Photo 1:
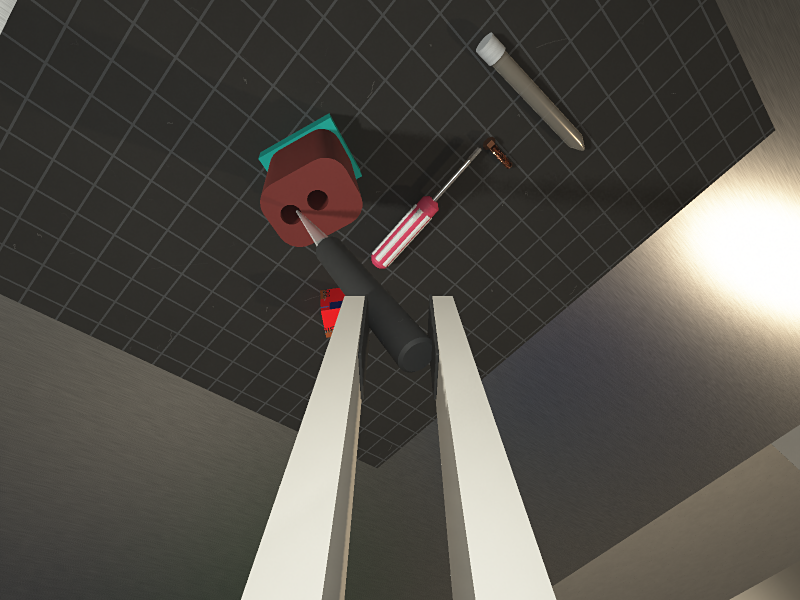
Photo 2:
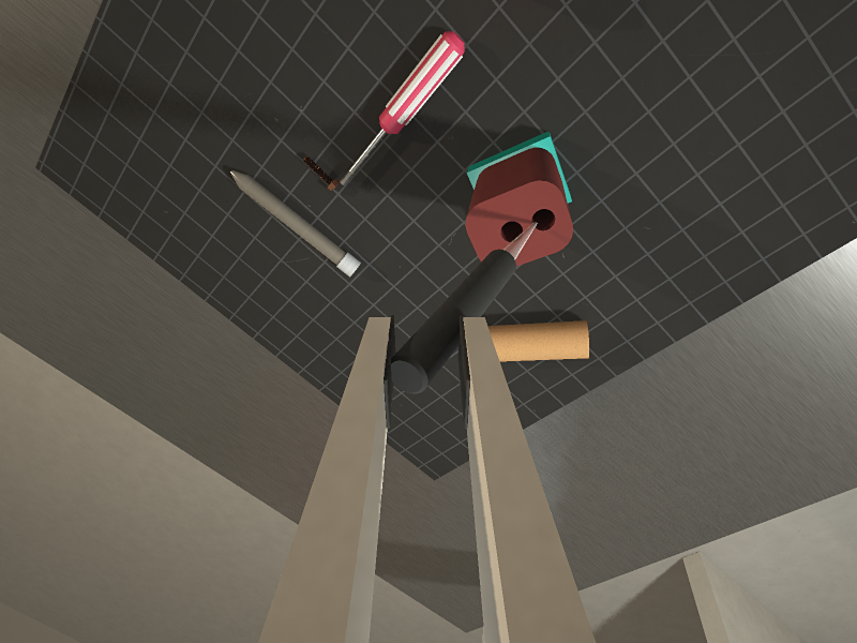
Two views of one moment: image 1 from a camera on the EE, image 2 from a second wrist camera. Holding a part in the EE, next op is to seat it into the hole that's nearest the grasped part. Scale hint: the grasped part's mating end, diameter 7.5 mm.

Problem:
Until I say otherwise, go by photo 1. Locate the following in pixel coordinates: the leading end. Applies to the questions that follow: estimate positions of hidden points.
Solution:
(297, 211)
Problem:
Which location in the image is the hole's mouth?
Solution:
(291, 214)
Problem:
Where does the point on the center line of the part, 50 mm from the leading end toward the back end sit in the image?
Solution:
(330, 251)
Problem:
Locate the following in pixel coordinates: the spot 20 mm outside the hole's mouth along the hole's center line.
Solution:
(289, 230)
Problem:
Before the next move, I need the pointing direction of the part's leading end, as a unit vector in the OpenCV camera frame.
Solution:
[-0.44, -0.48, 0.76]
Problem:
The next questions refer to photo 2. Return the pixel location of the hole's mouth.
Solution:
(543, 219)
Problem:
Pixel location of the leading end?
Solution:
(535, 223)
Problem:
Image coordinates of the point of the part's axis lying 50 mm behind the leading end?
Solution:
(499, 265)
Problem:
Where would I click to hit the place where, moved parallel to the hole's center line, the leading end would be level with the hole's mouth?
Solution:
(535, 222)
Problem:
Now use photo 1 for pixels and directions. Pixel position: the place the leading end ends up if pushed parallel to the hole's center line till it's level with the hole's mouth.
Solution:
(297, 211)
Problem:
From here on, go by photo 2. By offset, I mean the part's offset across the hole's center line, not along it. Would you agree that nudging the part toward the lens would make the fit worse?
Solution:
No
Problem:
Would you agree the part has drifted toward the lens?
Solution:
No
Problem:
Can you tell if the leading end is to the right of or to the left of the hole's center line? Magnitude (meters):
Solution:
left, 0.0037 m
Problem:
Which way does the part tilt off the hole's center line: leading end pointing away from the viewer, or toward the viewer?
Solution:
away
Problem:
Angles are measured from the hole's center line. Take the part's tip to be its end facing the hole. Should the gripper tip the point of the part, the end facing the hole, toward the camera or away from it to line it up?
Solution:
Toward the camera
